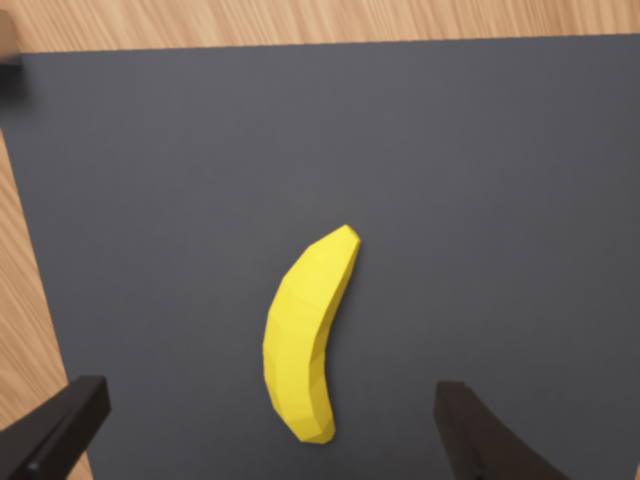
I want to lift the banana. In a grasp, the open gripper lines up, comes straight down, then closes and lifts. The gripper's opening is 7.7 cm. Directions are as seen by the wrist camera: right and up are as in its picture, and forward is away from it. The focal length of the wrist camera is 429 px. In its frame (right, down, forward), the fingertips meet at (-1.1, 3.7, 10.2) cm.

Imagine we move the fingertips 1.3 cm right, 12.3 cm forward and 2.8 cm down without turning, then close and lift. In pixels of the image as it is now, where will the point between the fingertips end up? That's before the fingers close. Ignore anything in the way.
(323, 363)

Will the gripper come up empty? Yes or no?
No

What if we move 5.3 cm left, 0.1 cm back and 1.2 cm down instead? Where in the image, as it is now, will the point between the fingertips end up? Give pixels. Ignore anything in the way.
(44, 447)

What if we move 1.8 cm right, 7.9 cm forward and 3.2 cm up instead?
(336, 251)
